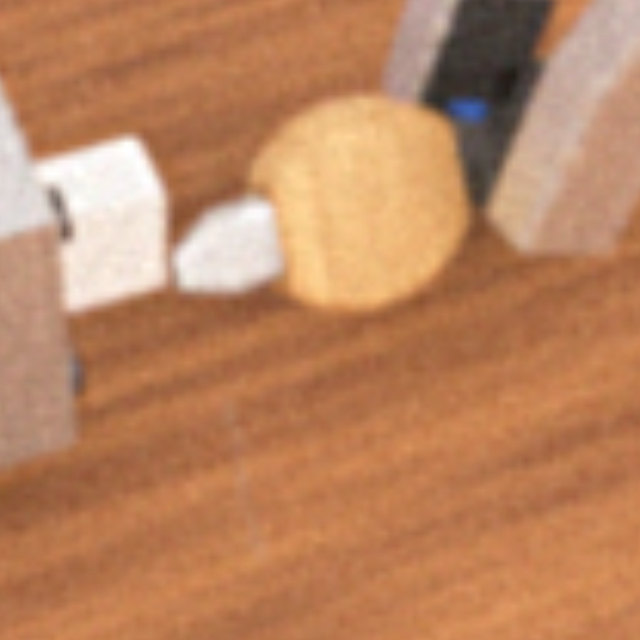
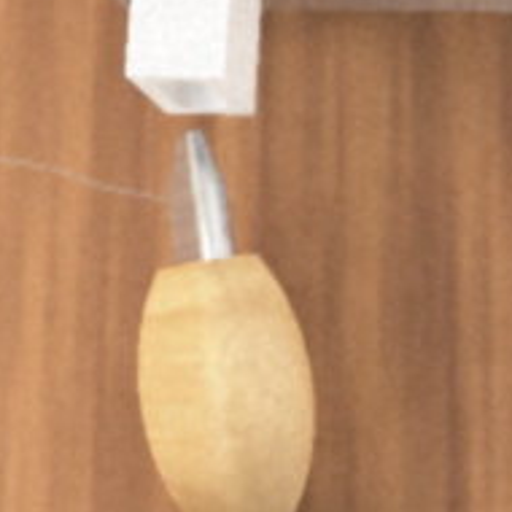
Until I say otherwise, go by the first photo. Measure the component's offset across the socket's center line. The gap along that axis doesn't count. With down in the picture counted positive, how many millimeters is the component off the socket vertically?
6.9 mm

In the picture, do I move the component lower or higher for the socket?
Move it higher in the picture.

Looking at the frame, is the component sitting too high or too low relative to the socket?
Too low

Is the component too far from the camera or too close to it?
Too far from the camera, by 5.1 mm.

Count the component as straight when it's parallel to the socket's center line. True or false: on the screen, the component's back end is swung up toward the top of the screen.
True

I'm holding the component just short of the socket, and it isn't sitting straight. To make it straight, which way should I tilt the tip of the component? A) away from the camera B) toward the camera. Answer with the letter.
A

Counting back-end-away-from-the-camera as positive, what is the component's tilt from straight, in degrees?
10.4 degrees

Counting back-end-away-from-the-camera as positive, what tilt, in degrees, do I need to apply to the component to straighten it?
-10.4 degrees
